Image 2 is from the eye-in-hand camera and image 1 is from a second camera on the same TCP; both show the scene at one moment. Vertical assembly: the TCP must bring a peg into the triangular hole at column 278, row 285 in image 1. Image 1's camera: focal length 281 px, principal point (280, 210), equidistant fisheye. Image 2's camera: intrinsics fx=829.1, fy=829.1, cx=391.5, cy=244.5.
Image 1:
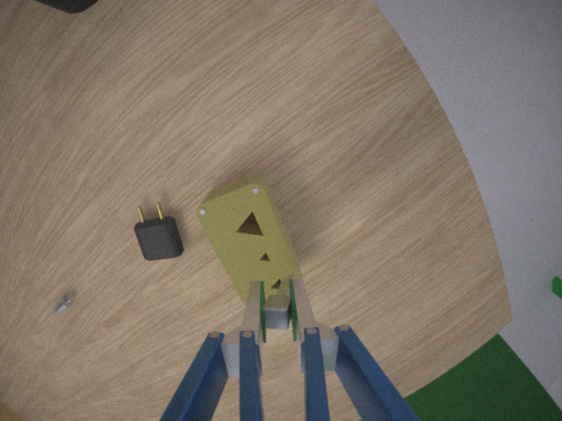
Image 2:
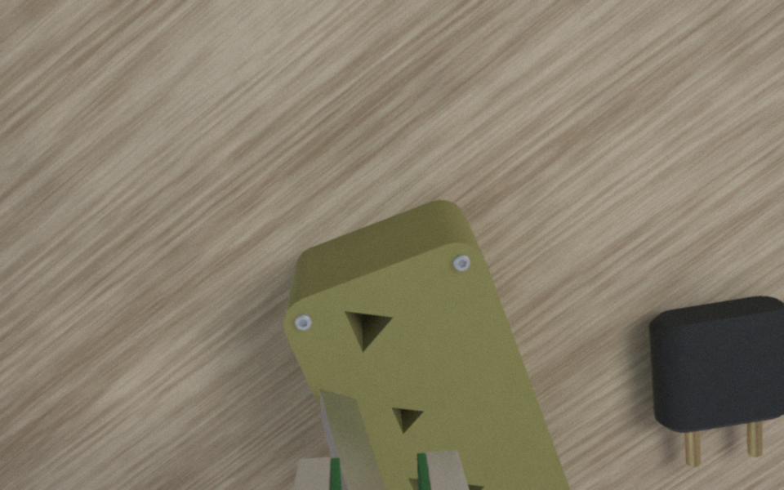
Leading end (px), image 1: (290, 278)
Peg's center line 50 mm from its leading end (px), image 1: (278, 310)
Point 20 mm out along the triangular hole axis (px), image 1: (279, 300)
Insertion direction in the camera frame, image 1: [-0.04, -0.32, 0.95]
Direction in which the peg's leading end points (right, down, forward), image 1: [0.16, -0.14, 0.98]
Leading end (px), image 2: (332, 402)
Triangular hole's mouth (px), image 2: (366, 327)
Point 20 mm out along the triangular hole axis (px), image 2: (368, 364)
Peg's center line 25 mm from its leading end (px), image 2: (354, 479)
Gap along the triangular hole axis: 11.8 mm
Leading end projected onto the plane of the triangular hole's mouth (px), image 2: (333, 379)
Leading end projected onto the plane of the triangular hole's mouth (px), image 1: (289, 270)

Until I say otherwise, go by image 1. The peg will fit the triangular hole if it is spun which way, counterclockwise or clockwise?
counterclockwise

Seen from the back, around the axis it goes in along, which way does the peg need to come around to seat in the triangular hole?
Counterclockwise

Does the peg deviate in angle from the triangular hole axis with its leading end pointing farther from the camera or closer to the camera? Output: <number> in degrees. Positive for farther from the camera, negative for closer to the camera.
+12

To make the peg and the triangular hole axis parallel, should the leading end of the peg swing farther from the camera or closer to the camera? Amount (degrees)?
Closer, 12 degrees

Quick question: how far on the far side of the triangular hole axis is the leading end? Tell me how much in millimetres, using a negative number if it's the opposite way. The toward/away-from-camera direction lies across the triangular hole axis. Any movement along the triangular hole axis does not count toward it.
-13.1

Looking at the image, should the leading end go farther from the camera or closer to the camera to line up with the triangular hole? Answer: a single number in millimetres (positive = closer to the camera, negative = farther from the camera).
-13.1

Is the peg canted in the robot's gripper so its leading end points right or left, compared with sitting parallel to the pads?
Right

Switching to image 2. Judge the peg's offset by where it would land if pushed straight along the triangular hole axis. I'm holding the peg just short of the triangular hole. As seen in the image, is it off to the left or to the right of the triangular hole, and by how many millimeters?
To the left, 8.0 mm

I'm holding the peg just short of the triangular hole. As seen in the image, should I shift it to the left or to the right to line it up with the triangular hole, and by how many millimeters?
To the right, 8.0 mm
